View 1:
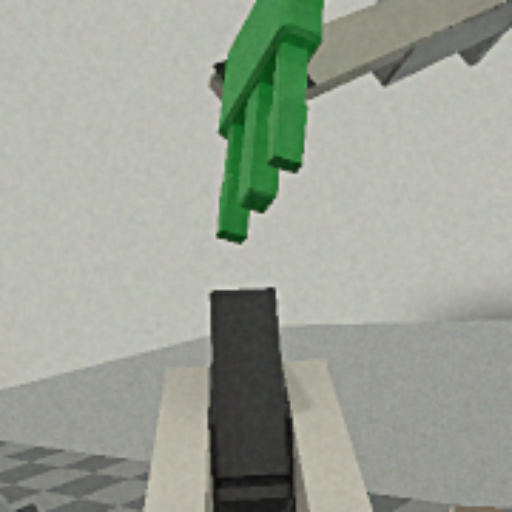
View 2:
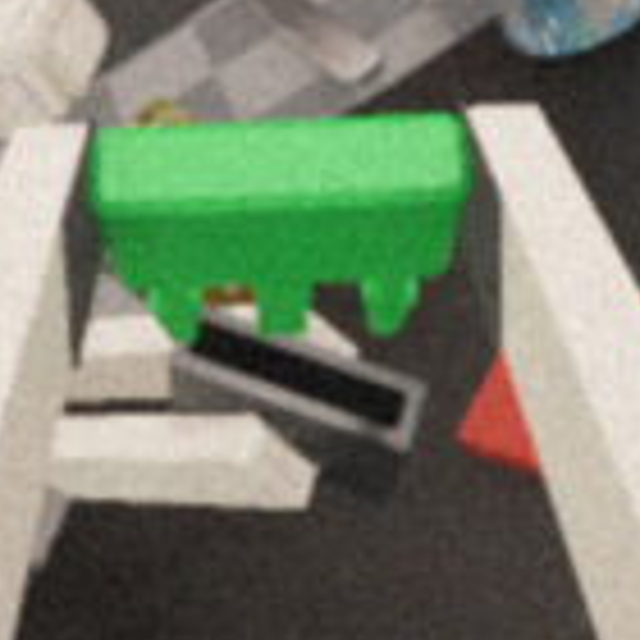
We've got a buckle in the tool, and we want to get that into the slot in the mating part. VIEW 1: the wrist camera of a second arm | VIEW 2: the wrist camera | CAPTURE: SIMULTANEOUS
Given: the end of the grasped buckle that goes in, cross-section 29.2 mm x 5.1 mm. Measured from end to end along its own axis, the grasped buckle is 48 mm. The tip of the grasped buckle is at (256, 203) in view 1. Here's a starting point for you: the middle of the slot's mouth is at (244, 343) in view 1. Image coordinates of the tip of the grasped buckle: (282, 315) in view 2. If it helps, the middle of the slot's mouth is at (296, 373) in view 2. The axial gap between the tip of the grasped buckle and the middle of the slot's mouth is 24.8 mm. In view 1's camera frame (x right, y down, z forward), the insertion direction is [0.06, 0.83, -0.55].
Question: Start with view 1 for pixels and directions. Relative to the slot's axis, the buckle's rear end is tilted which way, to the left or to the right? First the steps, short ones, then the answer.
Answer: Tip at (256, 203)
30 mm back along its center line: (268, 72)
If it were straight, that would be at (247, 71)
The difference has a component of 20.7 px to the right
At about 5.37 px/mm, that's 20.7 / 5.37 = 3.9 mm
Its rear end leans asin(3.9 / 30) = 7° that way, so its tip points to the left
Answer: right
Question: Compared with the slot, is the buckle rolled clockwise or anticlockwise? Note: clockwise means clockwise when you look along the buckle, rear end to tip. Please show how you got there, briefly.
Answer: Across its tip, its midline runs from (242, 199) to (270, 207)
Matched to the slot, that would run from (241, 202) to (271, 204)
So it's rolled about 23° anticlockwise
Answer: anticlockwise
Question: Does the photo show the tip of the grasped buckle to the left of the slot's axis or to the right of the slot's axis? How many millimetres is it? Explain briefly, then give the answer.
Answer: Tip at (256, 203), slot at (244, 343)
Gap along the axis ≈ 24.8 mm
Pushed straight in, it lands at (266, 337)
Its miss has a component of 22.3 px to the right
Scale that way ≈ 6.58 px/mm
Offset = 22.3 / 6.58 = 3.4 mm
Answer: right, 3.4 mm
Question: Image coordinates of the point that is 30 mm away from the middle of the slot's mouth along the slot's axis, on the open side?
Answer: (235, 185)
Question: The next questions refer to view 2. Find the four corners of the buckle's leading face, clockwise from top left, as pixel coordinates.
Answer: (169, 299), (393, 288), (396, 332), (168, 343)
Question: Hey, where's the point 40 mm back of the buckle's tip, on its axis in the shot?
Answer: (280, 193)
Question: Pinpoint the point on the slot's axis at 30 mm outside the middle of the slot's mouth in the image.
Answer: (307, 276)
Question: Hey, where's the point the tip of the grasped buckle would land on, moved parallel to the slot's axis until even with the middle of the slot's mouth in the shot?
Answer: (275, 392)
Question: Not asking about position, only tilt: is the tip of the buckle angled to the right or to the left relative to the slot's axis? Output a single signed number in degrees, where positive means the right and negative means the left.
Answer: 1
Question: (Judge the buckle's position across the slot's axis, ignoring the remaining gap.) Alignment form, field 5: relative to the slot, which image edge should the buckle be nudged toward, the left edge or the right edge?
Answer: Right edge
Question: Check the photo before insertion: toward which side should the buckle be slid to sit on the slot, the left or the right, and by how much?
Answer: The right, 2.4 mm
